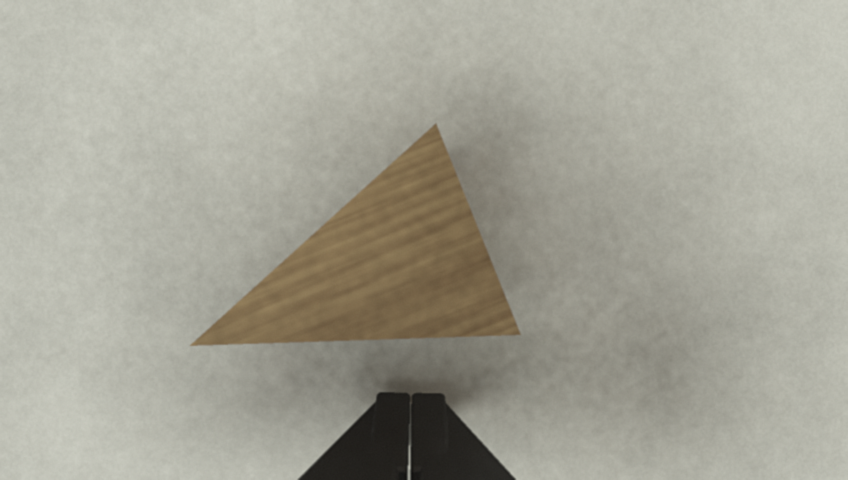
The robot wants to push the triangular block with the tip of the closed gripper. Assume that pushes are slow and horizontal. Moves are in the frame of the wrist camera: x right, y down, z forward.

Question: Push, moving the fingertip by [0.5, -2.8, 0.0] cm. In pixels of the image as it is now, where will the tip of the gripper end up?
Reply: [437, 277]

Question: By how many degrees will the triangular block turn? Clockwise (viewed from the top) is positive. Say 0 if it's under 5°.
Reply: -18
